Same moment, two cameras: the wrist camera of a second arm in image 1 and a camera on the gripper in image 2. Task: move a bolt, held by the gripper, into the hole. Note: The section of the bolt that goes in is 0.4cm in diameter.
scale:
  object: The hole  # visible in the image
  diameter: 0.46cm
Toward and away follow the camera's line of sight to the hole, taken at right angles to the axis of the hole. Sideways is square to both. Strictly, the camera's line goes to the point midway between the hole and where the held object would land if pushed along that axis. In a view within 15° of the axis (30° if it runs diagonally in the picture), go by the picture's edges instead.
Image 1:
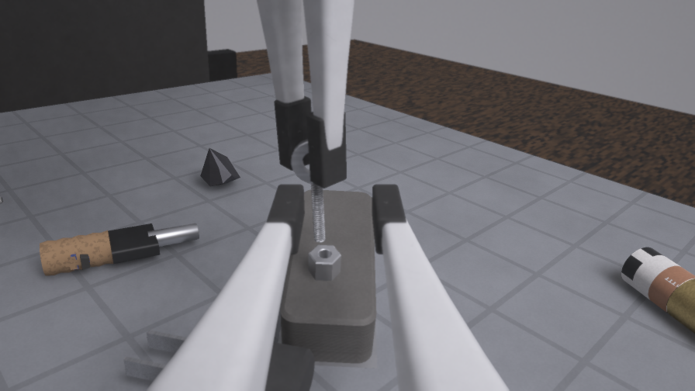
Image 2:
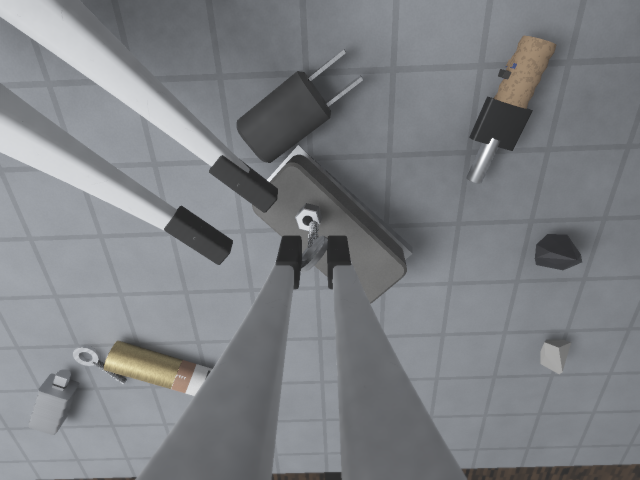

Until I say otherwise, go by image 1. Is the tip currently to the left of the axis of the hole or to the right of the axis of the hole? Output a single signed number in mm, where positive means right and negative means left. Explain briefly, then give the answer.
Tip at (319, 239), hole at (324, 253)
Gap along the axis ≈ 4.1 mm
Pushed straight in, it lands at (319, 248)
Its miss has a component of 5.5 px left
Scale that way ≈ 2.85 px/mm
Offset = 5.5 / 2.85 = 1.9 mm
=> -1.9

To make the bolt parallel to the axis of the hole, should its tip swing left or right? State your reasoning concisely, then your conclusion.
Tip at (319, 239)
20 mm back along its center line: (317, 189)
If it were straight, that would be at (320, 191)
The difference has a component of 3.8 px left
At about 3.05 px/mm, that's 3.8 / 3.05 = 1.2 mm
Its rear end leans asin(1.2 / 20) = 3° that way, so its tip points right
=> Left

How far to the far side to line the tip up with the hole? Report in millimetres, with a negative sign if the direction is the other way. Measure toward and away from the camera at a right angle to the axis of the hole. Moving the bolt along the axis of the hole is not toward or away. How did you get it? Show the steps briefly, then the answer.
Image 1: tip at (319, 239), hole at (324, 253)
Image 2: tip at (314, 224), hole at (307, 220)
Let g be the gap along the axis, d the offset away from image 1's camera, and s the offset to the right in image 1
s ≈ -1.9 mm
In image 1 it looks 4.9 mm out along the axis: 0.76 g + 0.65 d = 4.9
In image 2 it looks 3.1 mm across the axis (right is positive): 0.95 d - 0.32 s = 3.1
Solving: g = 4.2 mm, d = 2.6 mm
=> -2.6

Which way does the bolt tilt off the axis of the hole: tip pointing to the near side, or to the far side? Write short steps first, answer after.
If it were straight, the bolt would be seen about 51° from end-on
It's seen about 56° from end-on
Its rear end leans 56 - 51 = 5° to the far side, so its tip points to the near side
=> Near side
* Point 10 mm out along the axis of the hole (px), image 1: (325, 231)
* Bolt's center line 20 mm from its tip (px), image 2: (313, 242)
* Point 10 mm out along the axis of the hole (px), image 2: (304, 228)
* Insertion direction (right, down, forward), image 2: [0.10, -0.39, 0.92]
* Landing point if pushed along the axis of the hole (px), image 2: (315, 221)
